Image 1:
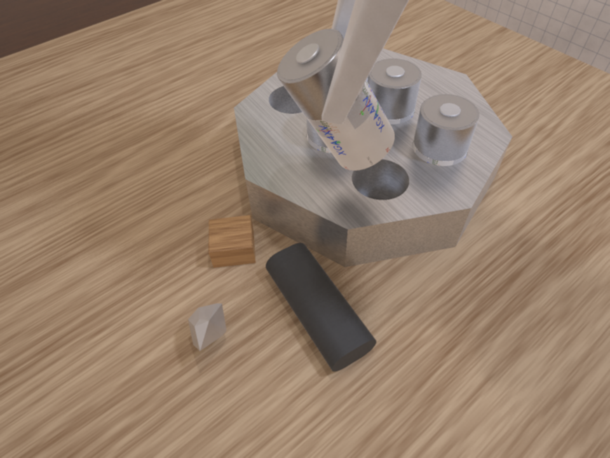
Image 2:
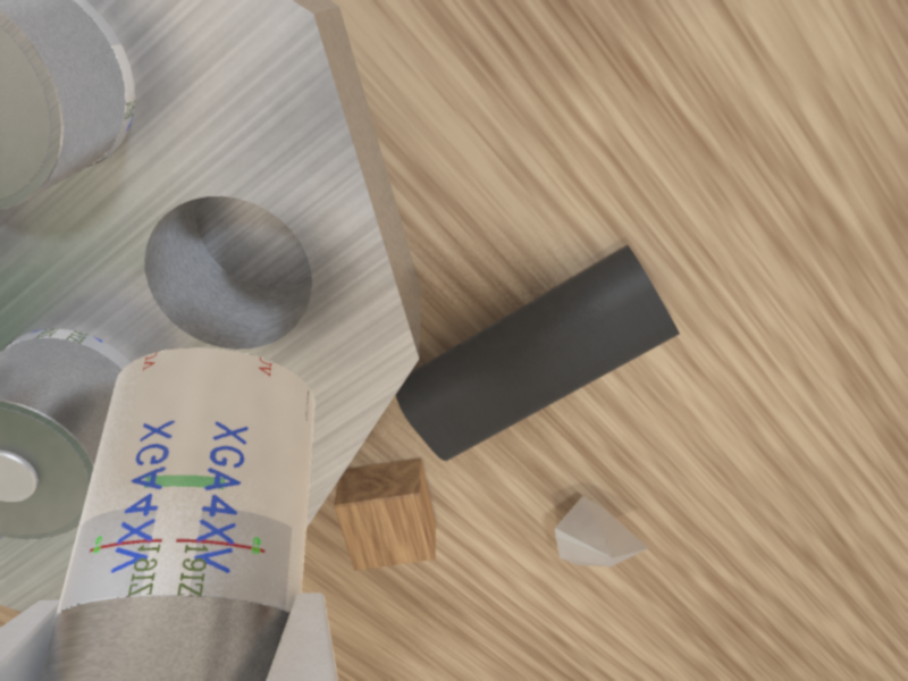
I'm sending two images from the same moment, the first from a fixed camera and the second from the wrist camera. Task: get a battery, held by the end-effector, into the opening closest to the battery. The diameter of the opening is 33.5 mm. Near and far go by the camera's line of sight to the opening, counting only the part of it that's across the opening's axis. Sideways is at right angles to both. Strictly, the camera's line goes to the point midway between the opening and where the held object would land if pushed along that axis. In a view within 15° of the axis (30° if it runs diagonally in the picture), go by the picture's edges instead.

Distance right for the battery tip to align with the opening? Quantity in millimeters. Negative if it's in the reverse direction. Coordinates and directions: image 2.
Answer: -9.5
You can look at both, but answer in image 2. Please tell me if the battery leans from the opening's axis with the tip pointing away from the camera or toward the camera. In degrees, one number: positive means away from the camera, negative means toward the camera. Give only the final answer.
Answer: -23
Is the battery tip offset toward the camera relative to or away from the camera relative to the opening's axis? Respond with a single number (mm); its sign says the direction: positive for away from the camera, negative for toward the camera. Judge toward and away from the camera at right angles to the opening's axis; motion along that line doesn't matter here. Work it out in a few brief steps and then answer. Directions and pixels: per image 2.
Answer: Image 2: tip at (219, 397), opening at (229, 276)
Image 1: tip at (365, 146), opening at (380, 178)
Let g be the gap along the axis, d the offset away from image 2's camera, and s the offset to the right in image 2
s ≈ 9.5 mm
In image 2 it looks 18.6 mm out along the axis: 0.46 g + 0.89 d - 0.06 s = 18.6
In image 1 it looks 16.0 mm out along the axis: 0.71 g + 0.3 d - 0.64 s = 16.0
Solving: g = 28.1 mm, d = 7.0 mm
=> 7.0
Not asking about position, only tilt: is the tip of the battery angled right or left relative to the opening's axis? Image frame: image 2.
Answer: left
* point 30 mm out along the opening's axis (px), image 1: (386, 138)
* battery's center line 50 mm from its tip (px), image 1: (320, 74)
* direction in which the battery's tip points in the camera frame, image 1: [0.50, 0.53, 0.68]
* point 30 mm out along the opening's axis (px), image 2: (181, 346)
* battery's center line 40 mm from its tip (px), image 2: (180, 643)
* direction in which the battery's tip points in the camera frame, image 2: [-0.05, -0.83, 0.56]
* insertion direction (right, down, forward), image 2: [-0.02, -0.46, 0.89]
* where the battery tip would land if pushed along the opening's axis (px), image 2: (256, 325)
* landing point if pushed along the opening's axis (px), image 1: (361, 183)
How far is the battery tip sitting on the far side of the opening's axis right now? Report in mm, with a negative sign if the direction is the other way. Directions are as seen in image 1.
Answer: -5.5
